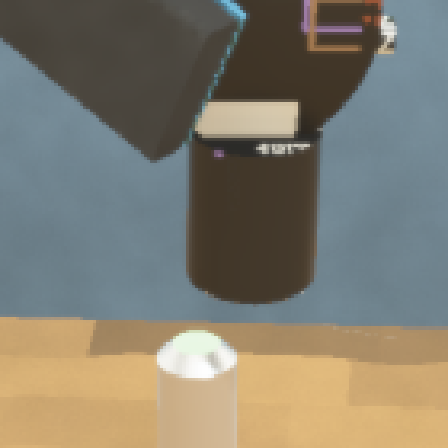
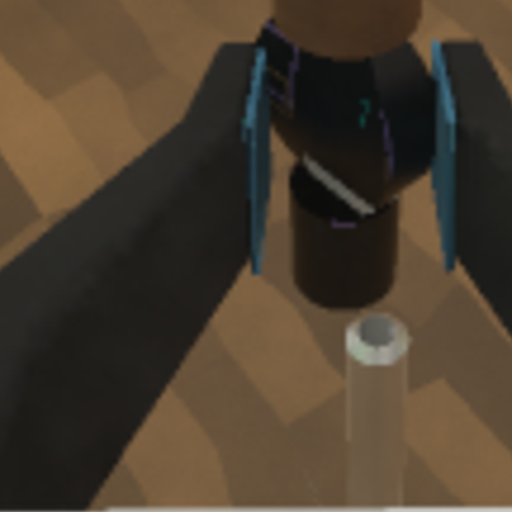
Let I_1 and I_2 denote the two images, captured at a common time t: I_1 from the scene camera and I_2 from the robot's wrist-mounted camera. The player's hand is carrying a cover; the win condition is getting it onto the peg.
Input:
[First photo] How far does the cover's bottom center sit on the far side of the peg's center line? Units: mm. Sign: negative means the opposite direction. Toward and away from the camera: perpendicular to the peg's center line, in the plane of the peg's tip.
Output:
1.0
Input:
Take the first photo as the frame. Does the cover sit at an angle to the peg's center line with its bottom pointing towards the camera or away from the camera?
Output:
Away
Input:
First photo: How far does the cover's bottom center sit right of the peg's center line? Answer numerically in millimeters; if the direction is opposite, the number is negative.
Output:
6.4
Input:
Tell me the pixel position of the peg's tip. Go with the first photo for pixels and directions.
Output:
(196, 342)
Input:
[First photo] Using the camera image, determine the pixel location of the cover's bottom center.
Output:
(250, 271)
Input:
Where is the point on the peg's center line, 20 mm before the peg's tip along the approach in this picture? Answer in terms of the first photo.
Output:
(195, 192)
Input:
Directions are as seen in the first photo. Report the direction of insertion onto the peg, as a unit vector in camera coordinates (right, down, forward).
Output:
[0.00, 0.88, 0.48]
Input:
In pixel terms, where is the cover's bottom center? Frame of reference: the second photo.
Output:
(344, 270)
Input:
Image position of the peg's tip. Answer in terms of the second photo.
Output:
(377, 331)
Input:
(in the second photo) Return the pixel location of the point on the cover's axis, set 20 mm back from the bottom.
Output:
(345, 176)
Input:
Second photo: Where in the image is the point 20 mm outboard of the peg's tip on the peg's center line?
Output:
(377, 249)
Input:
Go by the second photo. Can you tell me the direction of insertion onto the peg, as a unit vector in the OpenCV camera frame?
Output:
[0.02, 0.69, 0.73]
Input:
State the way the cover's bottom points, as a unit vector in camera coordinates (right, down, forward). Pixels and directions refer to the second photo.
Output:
[0.00, 0.72, 0.69]
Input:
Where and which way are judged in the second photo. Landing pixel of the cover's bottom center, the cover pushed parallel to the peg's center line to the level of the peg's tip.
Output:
(344, 307)
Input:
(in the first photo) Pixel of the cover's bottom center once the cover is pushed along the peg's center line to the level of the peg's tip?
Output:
(249, 338)
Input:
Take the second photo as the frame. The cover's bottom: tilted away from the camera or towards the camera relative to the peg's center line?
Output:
Towards
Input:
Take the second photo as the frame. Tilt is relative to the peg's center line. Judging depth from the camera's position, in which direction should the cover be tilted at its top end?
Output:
Toward the camera's position
